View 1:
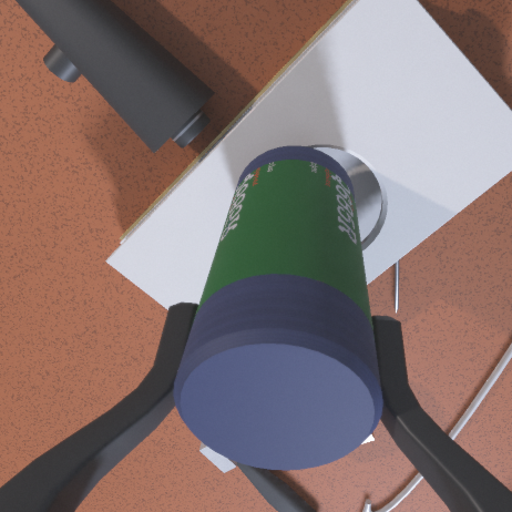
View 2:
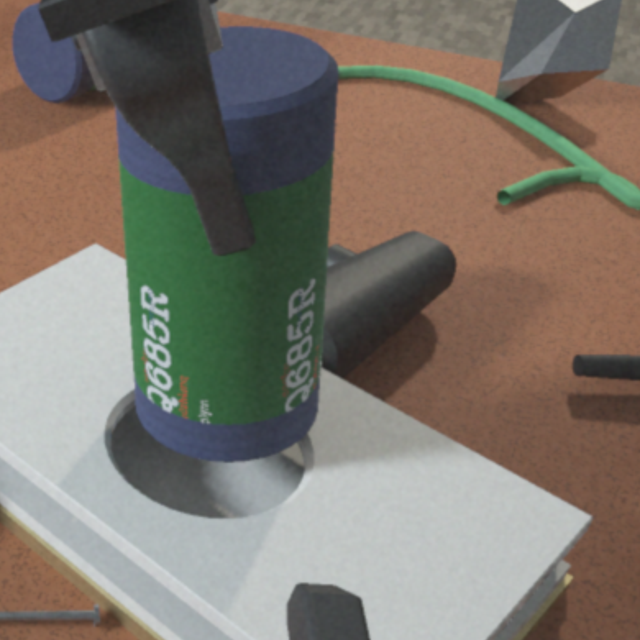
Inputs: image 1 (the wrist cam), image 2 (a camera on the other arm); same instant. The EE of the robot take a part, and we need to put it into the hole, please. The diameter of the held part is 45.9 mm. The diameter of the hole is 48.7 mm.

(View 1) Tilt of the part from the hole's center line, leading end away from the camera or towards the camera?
towards
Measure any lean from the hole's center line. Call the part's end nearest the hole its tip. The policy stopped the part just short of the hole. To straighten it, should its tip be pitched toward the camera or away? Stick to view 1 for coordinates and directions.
Its tip should be pitched away from the camera.
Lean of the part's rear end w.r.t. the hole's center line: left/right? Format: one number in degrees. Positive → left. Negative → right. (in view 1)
+1.0
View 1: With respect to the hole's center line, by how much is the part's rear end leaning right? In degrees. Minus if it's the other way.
-1.0
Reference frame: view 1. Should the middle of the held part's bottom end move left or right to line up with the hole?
right
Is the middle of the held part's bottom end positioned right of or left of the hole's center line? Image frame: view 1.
left
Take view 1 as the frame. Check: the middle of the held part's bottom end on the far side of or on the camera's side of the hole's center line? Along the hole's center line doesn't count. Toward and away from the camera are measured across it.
camera's side
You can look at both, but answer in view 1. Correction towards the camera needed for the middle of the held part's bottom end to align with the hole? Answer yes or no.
no
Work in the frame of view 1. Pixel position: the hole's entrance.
(321, 207)
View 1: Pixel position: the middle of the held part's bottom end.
(295, 197)
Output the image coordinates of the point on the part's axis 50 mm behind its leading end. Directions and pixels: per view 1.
(287, 281)
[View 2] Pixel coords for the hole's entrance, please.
(207, 441)
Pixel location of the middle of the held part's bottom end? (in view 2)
(225, 405)
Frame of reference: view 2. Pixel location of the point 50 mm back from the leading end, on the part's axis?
(224, 240)
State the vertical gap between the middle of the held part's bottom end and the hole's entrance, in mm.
2.7 mm
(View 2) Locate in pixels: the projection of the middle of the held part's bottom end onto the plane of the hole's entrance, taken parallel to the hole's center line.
(223, 413)
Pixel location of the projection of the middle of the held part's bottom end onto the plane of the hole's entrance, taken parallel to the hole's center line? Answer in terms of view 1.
(295, 194)
